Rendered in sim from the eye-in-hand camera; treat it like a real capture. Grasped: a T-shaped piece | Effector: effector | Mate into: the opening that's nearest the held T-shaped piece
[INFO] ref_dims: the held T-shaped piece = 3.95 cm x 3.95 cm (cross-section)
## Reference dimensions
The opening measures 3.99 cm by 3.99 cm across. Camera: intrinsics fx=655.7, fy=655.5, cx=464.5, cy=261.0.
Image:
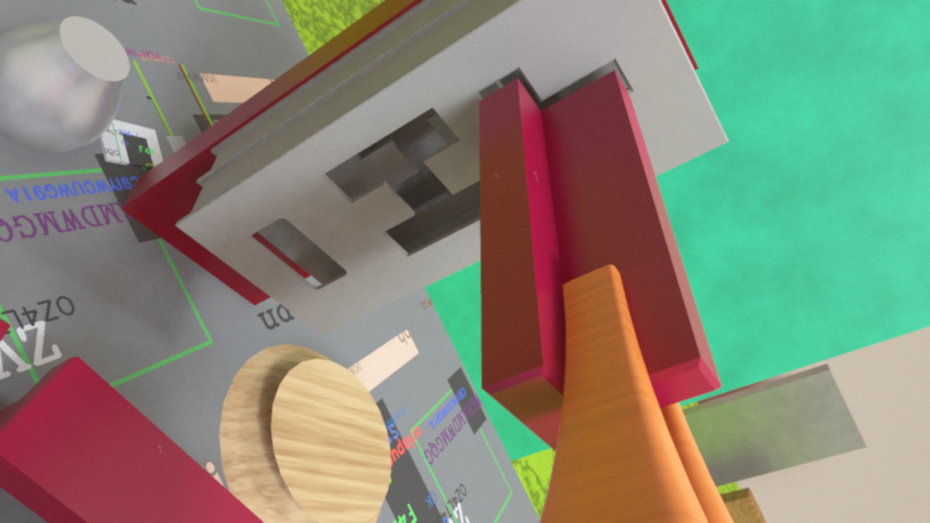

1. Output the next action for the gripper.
It's lined up and straight, so slide it straight in.
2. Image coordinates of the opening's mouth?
[564, 108]
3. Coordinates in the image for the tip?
[565, 113]
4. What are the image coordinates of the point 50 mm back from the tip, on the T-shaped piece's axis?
[583, 216]
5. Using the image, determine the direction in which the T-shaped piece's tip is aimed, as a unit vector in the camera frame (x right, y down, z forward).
[0.01, -0.71, 0.71]
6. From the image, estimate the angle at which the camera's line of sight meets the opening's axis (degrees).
33°
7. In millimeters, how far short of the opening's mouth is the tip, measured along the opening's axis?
2.8 mm
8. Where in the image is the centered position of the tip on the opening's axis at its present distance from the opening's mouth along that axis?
[565, 113]
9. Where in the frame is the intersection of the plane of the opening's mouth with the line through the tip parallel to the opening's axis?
[564, 108]
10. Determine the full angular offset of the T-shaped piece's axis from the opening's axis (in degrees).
0°
